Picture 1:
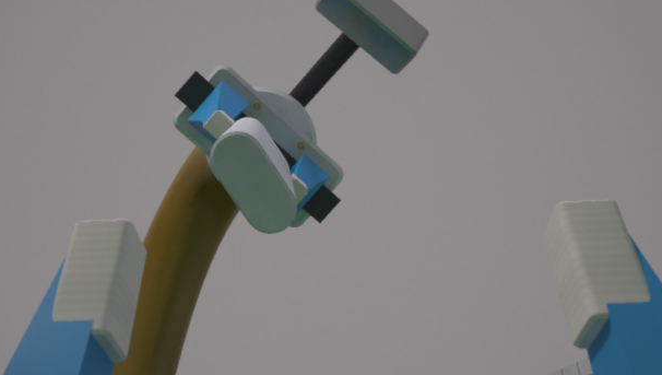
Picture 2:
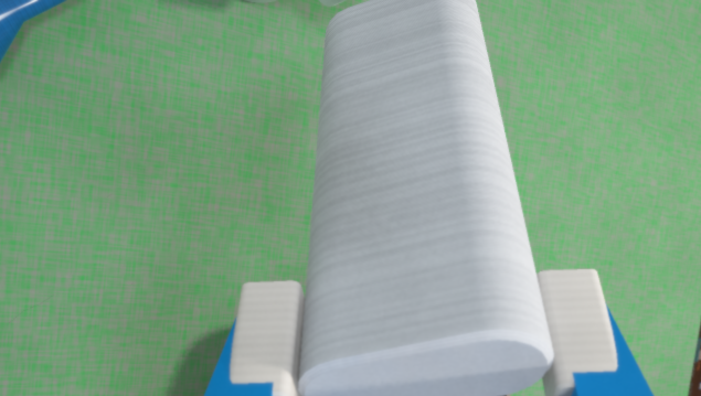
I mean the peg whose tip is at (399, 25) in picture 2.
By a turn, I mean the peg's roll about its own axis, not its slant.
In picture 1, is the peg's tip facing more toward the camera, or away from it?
Toward
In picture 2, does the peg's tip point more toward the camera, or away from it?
Away
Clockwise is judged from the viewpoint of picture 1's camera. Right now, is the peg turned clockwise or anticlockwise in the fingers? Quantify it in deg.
Clockwise, 15°
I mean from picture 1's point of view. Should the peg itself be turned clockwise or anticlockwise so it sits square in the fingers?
Anticlockwise
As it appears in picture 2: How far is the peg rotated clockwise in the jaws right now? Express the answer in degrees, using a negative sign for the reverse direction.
-15
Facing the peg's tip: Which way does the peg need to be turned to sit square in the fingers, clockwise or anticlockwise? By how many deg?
Anticlockwise, 15°
